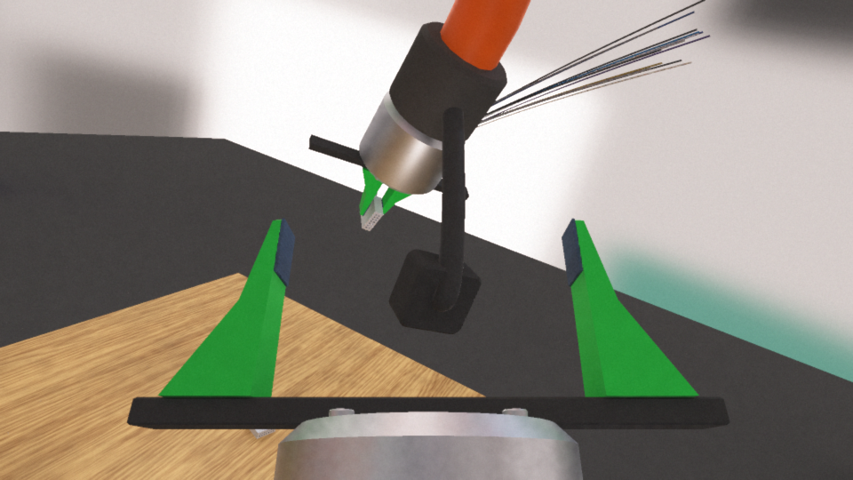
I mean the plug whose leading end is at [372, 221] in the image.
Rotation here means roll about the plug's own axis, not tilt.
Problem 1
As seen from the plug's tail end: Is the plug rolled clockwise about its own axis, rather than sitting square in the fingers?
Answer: no
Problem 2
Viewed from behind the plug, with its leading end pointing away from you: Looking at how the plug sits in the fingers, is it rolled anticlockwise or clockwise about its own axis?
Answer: anticlockwise
